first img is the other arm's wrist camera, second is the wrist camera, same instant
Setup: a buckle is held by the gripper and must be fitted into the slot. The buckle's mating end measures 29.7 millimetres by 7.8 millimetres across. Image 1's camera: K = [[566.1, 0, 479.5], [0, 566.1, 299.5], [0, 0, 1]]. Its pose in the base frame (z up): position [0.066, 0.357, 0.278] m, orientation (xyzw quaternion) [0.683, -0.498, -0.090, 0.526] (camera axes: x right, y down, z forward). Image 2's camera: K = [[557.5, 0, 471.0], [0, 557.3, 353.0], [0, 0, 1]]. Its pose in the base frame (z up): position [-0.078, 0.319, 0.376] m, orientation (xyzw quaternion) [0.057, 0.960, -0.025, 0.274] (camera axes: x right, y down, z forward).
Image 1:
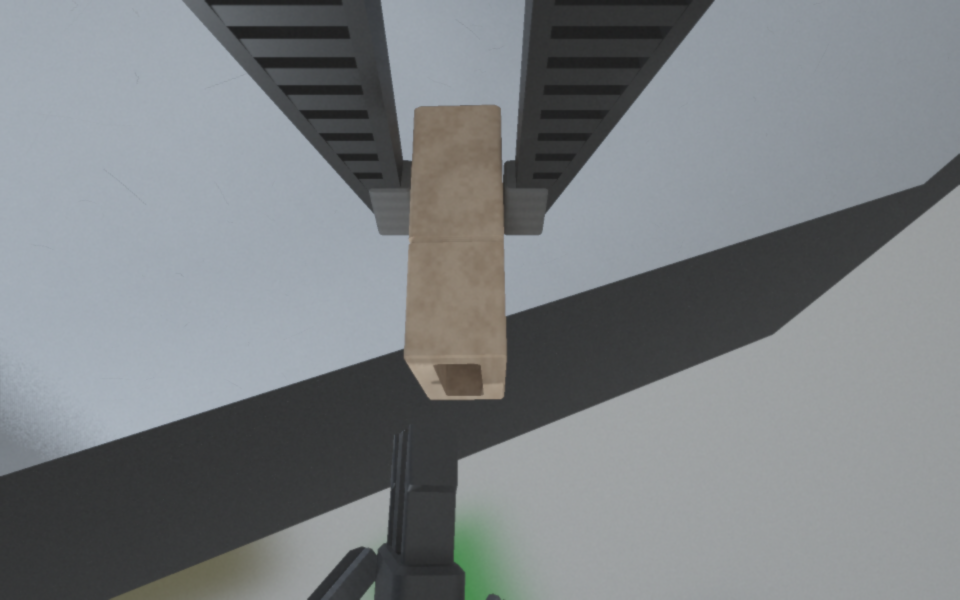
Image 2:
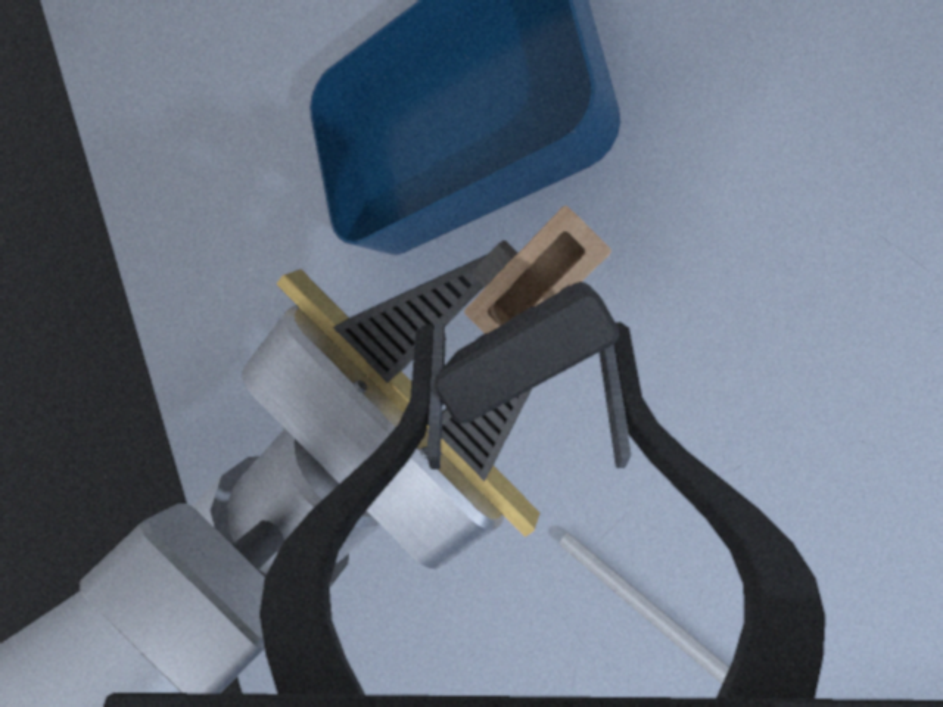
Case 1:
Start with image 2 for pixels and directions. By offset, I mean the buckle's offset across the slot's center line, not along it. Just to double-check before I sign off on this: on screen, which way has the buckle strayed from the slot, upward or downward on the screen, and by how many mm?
Downward, 10 mm
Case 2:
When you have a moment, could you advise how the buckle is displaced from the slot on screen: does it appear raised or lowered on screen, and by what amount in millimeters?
Lowered, 10 mm
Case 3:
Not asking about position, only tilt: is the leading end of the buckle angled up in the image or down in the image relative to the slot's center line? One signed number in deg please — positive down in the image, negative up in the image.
+1
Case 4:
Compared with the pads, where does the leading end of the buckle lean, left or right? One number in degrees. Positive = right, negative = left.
+5
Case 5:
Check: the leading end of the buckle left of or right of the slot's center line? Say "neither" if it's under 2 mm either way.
neither
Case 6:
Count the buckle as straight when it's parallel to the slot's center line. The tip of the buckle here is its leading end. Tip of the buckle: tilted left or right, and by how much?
Left by 3°
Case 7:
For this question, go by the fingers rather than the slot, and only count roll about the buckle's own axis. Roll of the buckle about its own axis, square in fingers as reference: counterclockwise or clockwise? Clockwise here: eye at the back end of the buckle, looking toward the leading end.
counterclockwise
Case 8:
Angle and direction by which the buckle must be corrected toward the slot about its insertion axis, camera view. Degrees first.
16° counterclockwise
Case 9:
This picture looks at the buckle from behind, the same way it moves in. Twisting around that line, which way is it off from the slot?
Clockwise.
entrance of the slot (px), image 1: (461, 382)
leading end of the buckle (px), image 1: (422, 431)
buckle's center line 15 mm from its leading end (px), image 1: (418, 520)
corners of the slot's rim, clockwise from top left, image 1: (432, 364), (480, 363), (484, 395), (446, 396)
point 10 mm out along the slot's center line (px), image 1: (461, 433)
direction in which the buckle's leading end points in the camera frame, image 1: [0.02, -0.95, 0.30]
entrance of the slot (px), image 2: (535, 282)
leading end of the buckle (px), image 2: (530, 324)
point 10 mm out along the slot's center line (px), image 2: (532, 285)
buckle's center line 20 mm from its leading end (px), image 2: (527, 337)
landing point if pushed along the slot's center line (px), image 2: (533, 318)
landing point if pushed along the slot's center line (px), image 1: (424, 374)
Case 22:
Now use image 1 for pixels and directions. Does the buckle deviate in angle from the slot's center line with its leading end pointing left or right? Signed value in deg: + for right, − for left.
+2
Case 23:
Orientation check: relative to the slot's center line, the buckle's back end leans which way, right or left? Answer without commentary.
left
